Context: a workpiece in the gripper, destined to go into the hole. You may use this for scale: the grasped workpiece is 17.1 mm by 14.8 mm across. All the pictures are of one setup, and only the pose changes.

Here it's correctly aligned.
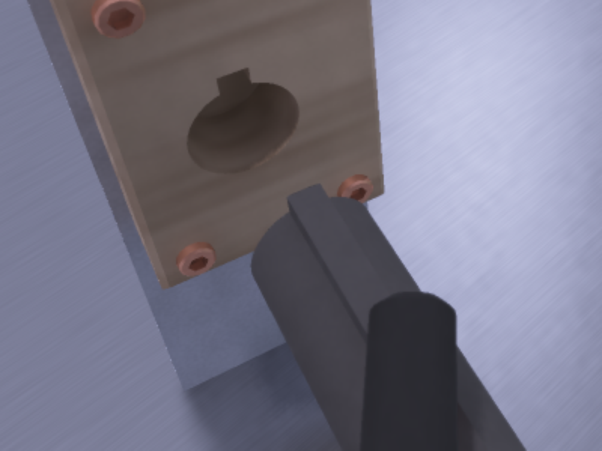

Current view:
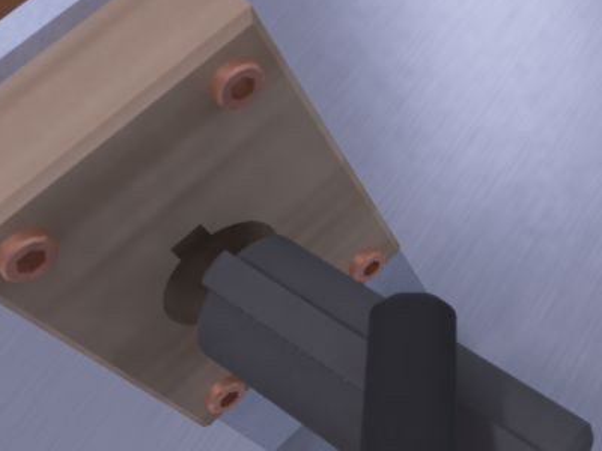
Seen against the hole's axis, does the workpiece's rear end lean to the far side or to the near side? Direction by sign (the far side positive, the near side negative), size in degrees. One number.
4

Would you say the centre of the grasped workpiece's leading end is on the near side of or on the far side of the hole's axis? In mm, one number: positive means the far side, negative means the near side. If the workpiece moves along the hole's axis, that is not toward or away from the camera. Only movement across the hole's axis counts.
-3

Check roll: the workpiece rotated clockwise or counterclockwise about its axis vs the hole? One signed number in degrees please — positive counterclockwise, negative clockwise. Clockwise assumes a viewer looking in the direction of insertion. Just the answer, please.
2
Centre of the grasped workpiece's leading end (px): (243,292)

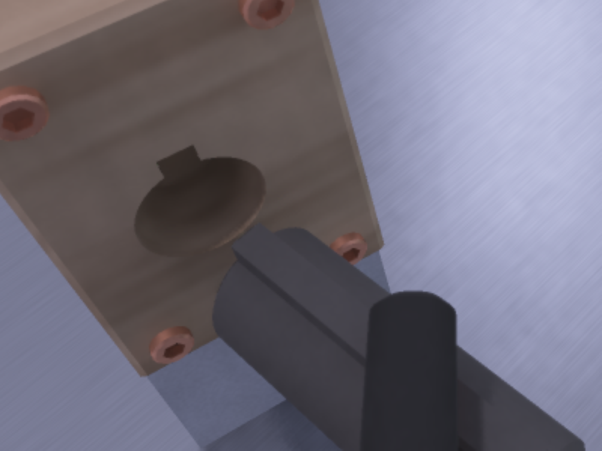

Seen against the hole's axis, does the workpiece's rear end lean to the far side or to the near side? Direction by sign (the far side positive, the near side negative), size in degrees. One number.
-1

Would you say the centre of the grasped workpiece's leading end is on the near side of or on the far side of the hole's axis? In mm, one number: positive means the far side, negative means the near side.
6

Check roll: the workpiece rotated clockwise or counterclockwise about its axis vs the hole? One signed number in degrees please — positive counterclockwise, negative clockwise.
-1

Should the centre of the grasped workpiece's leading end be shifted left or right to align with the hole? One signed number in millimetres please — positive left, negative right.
2
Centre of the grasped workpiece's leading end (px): (263,281)

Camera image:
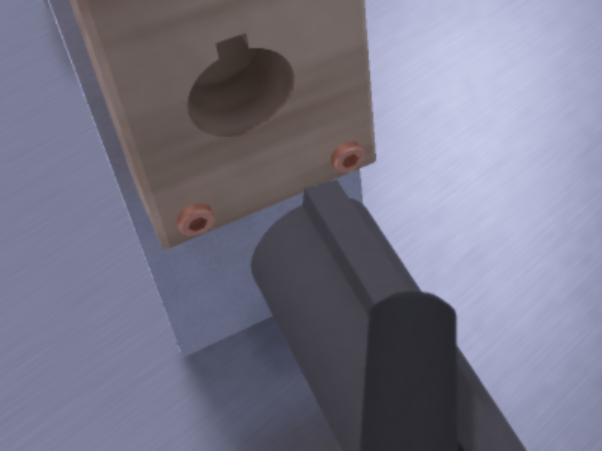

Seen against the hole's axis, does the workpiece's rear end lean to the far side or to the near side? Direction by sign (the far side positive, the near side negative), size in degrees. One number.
0

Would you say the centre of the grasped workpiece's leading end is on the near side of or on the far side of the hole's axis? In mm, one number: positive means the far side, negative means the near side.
-2

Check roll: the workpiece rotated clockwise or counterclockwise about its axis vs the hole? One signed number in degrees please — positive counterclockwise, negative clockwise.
-12

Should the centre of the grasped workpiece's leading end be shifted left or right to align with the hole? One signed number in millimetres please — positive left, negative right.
-2
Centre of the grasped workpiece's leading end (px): (309,240)

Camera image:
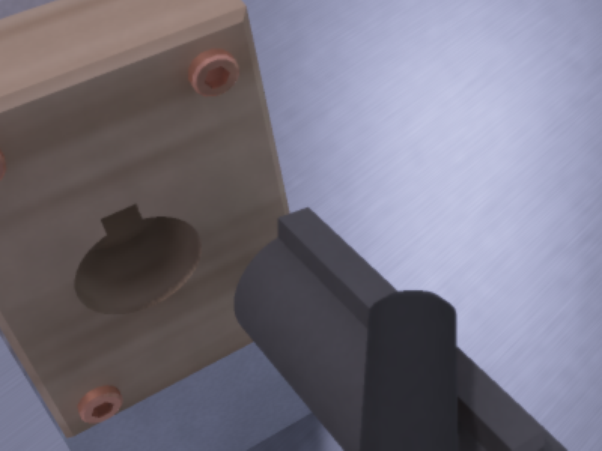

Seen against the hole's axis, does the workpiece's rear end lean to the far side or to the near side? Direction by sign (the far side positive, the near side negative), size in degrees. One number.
-6

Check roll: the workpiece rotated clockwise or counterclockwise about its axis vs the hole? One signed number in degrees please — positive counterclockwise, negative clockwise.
-13

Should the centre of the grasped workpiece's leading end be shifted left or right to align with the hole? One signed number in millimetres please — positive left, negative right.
14
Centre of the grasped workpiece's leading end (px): (288,278)

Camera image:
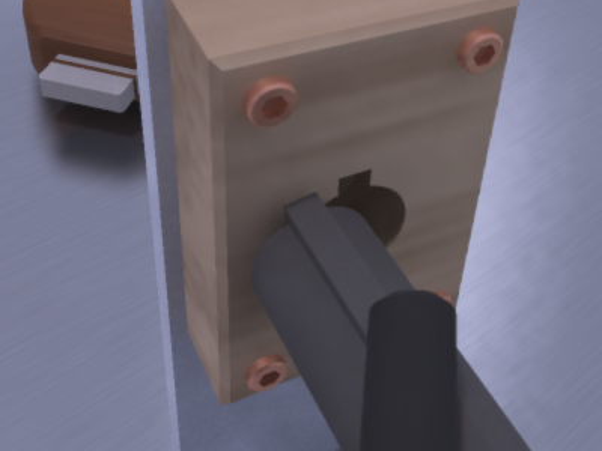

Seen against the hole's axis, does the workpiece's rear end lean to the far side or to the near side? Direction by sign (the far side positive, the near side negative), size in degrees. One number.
-2

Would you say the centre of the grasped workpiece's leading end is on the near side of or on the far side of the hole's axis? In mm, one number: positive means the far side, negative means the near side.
-2

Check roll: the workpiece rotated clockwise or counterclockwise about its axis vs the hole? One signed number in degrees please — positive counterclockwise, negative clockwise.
10

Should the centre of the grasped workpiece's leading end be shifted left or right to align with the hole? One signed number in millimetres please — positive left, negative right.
-5
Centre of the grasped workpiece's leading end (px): (309,252)

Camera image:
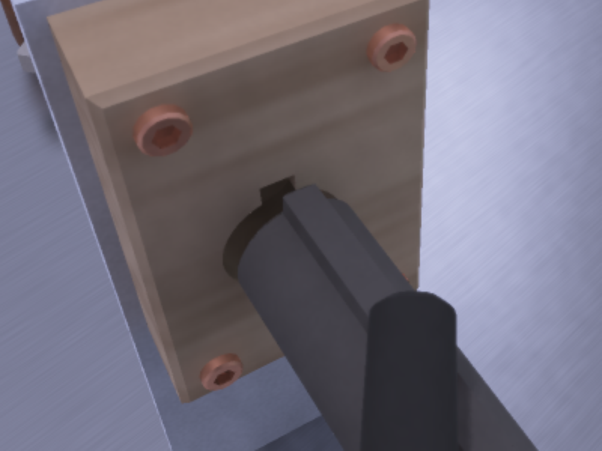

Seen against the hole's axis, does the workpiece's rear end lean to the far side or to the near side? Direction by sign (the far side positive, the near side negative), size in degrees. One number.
2

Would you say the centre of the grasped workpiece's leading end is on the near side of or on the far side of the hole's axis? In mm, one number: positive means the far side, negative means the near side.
-2

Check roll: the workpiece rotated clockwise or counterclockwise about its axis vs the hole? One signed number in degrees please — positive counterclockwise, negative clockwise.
-4
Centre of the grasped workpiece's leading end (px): (294,243)

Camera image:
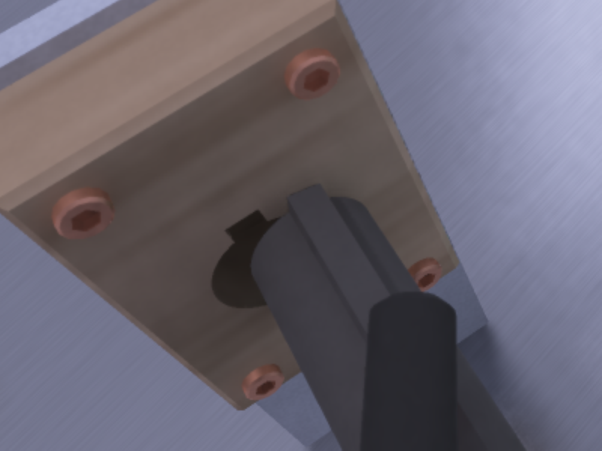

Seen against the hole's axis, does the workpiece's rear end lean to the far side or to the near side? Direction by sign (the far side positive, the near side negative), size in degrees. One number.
0

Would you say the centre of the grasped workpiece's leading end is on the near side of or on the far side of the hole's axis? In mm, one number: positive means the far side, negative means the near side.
-1

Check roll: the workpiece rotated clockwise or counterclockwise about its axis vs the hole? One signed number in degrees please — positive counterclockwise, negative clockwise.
-15

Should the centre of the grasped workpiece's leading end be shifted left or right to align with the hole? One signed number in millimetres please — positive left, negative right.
5
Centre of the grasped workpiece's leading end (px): (309,240)
